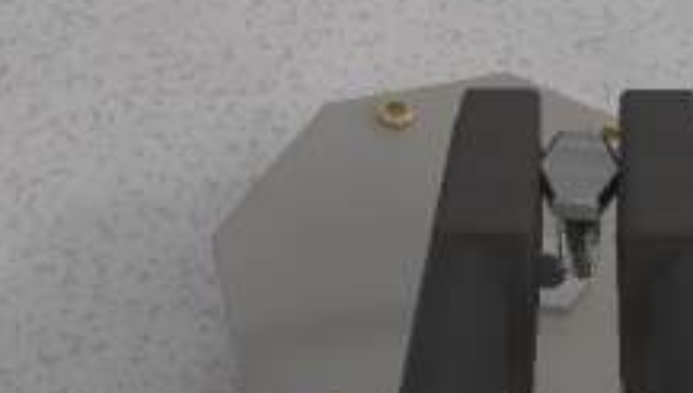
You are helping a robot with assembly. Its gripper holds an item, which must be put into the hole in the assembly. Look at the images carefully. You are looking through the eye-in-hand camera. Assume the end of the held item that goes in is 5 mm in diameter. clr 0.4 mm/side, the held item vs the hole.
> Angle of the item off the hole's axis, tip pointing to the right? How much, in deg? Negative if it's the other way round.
4
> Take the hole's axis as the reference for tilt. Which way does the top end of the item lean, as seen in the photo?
Left
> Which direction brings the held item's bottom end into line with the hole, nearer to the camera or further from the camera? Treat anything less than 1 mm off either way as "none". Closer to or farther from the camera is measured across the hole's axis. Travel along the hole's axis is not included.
Further
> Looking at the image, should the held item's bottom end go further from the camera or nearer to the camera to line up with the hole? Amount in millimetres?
Further, 2.0 mm
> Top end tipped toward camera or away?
toward
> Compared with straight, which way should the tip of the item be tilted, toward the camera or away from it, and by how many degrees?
Toward the camera, 18°
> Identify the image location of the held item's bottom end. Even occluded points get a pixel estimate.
(578, 263)
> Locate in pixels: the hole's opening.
(546, 270)
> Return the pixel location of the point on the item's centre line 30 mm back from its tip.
(579, 180)
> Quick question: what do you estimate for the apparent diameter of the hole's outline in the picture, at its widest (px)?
43 px
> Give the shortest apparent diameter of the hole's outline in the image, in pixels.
35 px
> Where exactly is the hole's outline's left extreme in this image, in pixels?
(525, 266)
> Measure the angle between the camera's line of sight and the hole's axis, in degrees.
34°
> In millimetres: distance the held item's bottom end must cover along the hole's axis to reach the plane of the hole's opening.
6.0 mm
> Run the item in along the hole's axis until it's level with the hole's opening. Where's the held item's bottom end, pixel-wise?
(572, 288)
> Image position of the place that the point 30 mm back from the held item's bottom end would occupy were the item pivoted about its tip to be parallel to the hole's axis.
(611, 108)
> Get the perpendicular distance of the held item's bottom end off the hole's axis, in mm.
4.3 mm
